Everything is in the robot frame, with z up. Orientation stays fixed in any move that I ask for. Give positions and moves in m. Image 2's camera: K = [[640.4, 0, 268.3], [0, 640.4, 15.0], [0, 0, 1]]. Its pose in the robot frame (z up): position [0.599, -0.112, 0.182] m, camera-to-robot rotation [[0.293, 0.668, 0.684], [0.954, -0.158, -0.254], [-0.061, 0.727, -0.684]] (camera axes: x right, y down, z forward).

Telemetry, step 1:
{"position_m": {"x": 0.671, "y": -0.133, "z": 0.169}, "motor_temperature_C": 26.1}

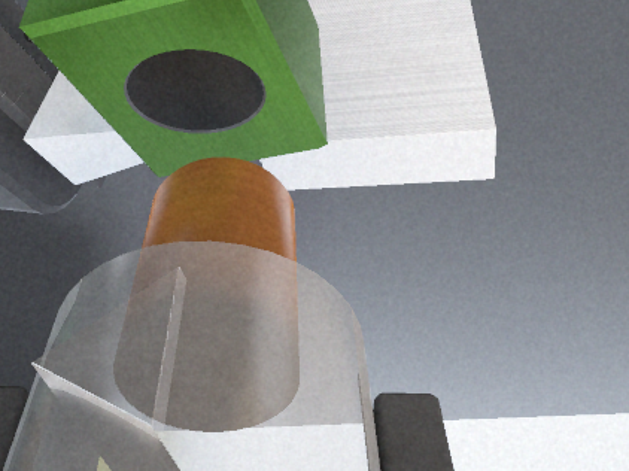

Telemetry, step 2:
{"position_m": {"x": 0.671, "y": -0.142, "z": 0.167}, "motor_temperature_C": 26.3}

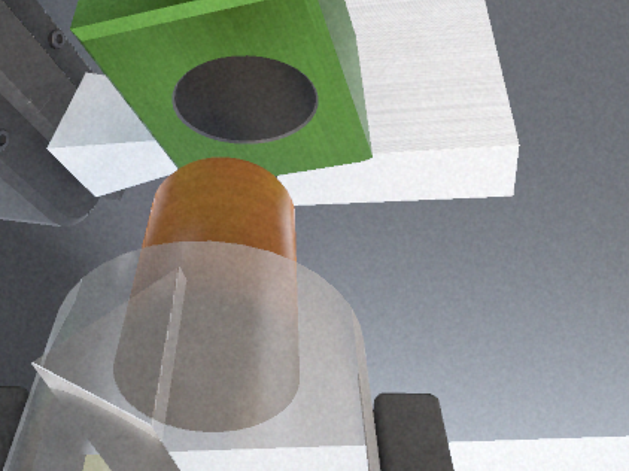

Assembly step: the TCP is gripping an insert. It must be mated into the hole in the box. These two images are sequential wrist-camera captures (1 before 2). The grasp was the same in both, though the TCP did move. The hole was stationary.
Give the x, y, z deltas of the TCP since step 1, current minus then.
{"x": 0.000, "y": -0.009, "z": -0.002}
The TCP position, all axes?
{"x": 0.671, "y": -0.142, "z": 0.167}
